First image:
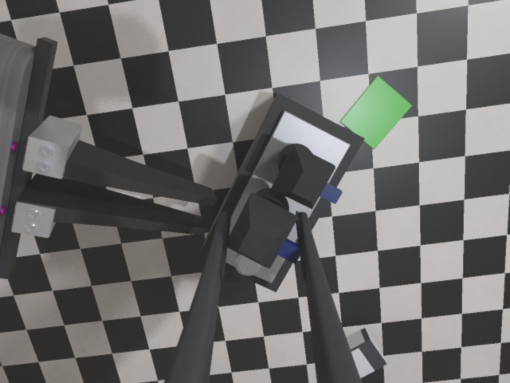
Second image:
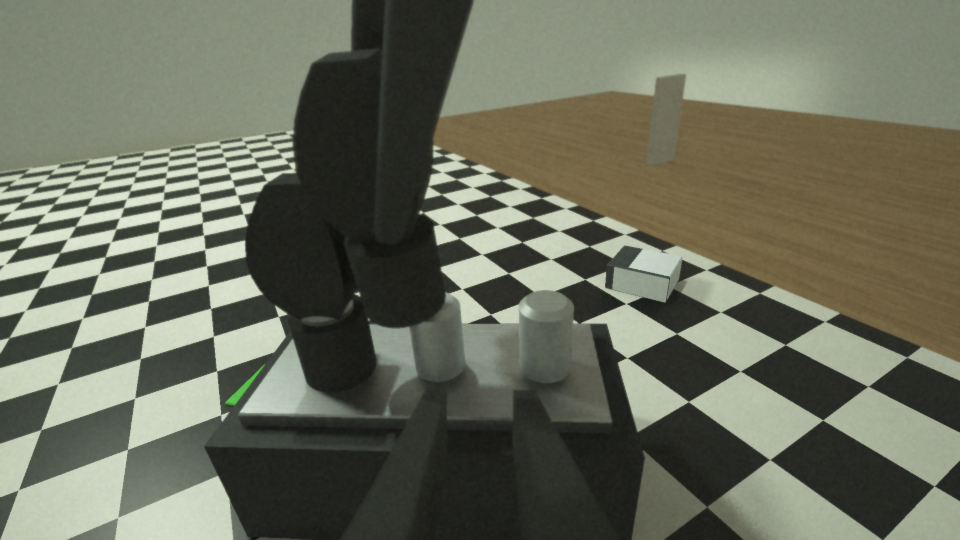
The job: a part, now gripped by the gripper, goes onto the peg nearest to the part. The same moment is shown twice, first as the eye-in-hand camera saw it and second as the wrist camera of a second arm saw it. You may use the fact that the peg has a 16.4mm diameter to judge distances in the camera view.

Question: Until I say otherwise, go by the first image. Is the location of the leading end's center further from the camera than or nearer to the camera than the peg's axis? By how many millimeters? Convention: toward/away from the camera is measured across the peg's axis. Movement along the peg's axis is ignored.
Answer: nearer, 8.7 mm
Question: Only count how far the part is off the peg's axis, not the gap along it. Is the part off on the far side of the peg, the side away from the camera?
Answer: No
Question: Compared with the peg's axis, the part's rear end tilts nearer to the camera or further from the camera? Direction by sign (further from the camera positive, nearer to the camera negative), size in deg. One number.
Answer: -5
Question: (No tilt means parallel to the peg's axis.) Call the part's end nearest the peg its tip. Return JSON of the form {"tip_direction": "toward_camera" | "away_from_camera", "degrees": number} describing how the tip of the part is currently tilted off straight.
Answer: {"tip_direction": "away_from_camera", "degrees": 5}
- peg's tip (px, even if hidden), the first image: (272, 219)
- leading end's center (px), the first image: (269, 207)
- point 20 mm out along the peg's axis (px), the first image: (273, 231)
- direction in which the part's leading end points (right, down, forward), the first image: [0.10, -0.20, 0.97]
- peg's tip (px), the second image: (432, 301)
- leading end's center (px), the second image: (405, 301)
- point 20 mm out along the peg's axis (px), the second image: (425, 241)
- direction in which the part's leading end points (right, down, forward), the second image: [0.09, 0.82, 0.57]
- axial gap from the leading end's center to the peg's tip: 3.6 mm
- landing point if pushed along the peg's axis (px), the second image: (407, 311)
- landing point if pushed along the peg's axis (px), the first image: (268, 206)
